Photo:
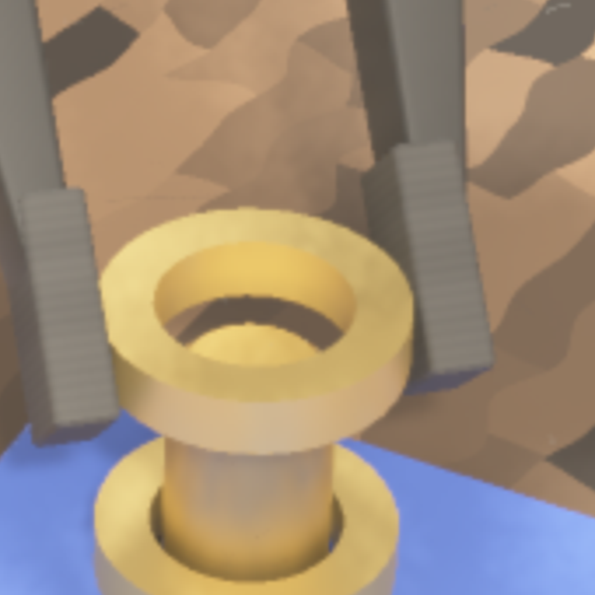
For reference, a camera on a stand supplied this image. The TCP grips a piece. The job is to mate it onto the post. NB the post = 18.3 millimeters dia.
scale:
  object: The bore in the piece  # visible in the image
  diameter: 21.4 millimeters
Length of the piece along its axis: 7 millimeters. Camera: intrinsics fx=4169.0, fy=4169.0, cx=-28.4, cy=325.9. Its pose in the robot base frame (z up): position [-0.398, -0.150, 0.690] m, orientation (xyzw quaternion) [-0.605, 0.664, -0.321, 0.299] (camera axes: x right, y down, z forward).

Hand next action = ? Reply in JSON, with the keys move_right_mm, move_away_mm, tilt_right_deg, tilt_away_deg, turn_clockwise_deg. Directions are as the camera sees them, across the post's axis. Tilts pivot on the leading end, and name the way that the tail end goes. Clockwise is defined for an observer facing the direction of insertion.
{"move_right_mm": 0.0, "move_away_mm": -0.1, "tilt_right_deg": 0, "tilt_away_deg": 0, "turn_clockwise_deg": 0}
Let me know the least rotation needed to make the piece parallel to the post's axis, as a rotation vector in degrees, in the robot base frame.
[0, 0, 0]
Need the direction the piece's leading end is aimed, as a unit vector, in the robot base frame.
[0.00, 0.00, -1.00]
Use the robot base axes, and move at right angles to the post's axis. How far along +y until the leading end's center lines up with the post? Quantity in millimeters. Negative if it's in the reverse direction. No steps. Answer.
0
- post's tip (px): (252,365)
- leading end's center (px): (252,356)
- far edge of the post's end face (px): (254,324)
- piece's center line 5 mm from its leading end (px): (254,318)
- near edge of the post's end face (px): (250,408)
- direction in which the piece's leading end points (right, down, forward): [0.01, 0.79, 0.61]
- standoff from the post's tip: 1 mm
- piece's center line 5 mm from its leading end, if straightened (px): (254,318)
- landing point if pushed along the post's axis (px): (252,365)
